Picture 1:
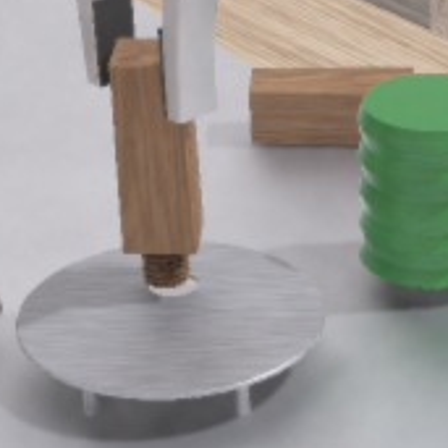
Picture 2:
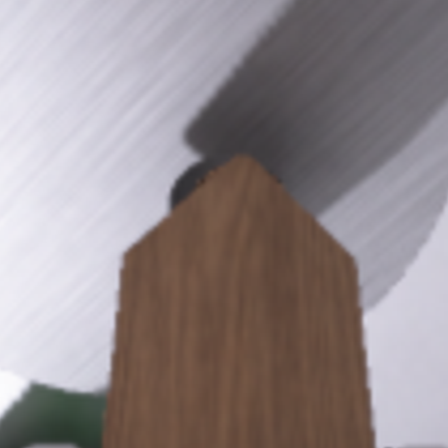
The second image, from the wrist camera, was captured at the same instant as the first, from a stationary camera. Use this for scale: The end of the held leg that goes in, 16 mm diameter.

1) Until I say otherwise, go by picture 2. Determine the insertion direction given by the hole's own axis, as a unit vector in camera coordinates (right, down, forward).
[0.00, -0.61, 0.79]

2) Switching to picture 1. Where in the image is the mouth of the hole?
[173, 283]

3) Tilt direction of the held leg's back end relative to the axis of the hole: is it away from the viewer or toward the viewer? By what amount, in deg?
0°

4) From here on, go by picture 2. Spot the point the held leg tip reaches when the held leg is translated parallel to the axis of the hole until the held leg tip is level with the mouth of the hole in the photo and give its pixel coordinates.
[239, 202]

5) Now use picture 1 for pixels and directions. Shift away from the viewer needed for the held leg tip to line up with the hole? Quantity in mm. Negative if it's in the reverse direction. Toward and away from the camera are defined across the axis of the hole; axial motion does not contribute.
-1.7

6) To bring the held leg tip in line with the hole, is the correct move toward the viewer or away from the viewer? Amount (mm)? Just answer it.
toward, 1.7 mm

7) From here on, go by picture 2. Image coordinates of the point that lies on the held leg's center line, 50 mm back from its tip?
[239, 409]

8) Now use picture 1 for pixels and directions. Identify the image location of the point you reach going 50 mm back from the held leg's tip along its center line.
[156, 143]

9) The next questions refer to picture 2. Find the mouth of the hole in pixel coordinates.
[223, 205]

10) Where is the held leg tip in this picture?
[239, 207]

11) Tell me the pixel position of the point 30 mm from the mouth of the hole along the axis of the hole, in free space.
[220, 314]

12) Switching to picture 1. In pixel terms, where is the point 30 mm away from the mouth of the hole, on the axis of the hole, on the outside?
[167, 204]

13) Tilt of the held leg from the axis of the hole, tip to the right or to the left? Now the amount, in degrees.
0°

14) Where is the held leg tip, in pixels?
[166, 278]

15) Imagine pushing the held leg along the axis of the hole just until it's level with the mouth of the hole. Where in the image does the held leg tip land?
[167, 281]
